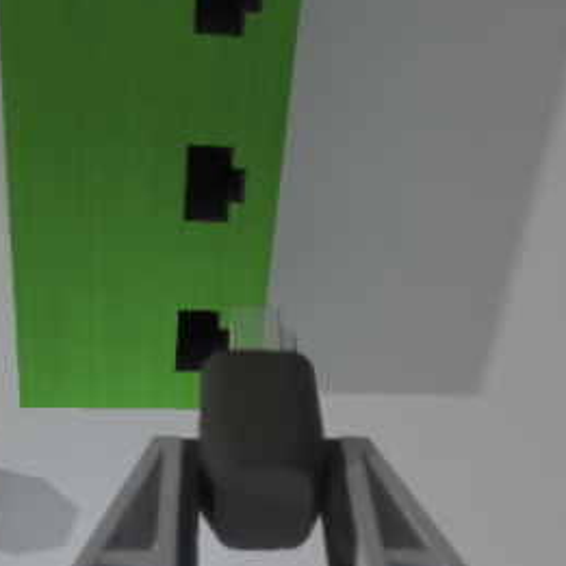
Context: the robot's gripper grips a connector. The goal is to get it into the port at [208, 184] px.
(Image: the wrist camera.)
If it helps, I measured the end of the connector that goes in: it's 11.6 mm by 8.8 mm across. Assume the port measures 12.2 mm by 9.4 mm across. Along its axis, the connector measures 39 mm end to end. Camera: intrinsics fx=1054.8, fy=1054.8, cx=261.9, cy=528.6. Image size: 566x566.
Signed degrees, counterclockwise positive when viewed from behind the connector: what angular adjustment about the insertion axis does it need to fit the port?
-4
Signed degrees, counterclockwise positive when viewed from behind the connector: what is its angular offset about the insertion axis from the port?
+4
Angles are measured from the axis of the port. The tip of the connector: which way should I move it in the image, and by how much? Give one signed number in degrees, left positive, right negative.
5°
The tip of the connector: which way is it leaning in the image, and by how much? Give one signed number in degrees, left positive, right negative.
-5°
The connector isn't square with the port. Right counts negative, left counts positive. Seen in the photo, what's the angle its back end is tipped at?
5°
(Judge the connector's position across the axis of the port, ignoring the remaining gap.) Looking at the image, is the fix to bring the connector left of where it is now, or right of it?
The fix is to bring it left.
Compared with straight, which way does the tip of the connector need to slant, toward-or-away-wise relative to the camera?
Toward the camera
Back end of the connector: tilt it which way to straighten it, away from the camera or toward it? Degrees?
Away from the camera, 5°
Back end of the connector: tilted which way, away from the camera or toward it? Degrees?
Toward the camera, 5°
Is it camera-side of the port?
No.
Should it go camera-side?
Yes.
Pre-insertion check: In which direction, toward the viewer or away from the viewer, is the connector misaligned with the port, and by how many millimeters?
Away from the viewer, 9.7 mm
